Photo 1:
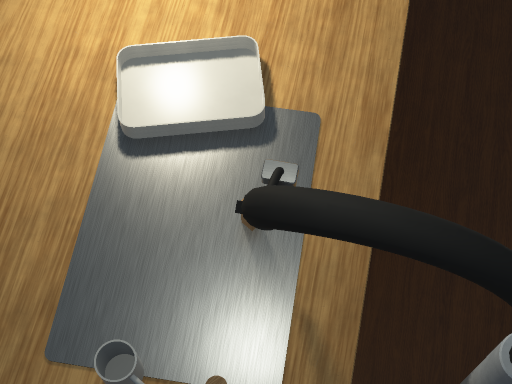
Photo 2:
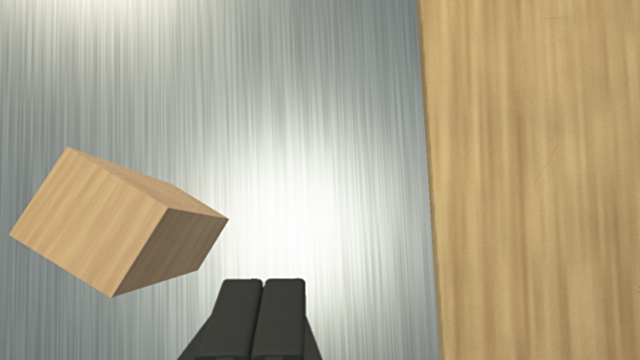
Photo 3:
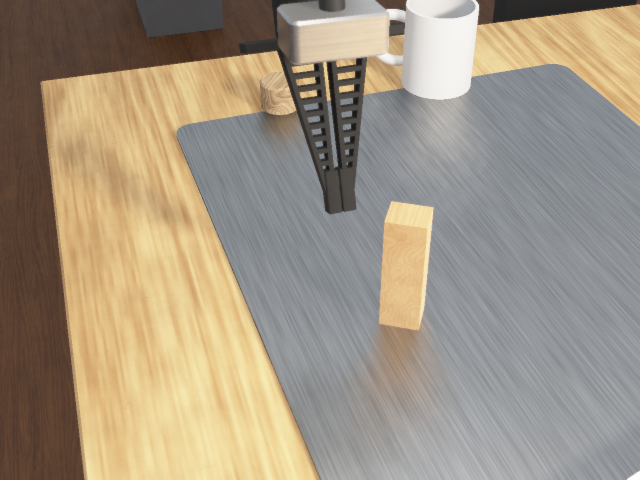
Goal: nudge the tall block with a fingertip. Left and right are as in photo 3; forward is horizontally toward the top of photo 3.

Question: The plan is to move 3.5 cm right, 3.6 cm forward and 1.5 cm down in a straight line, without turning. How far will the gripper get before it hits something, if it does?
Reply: All the way
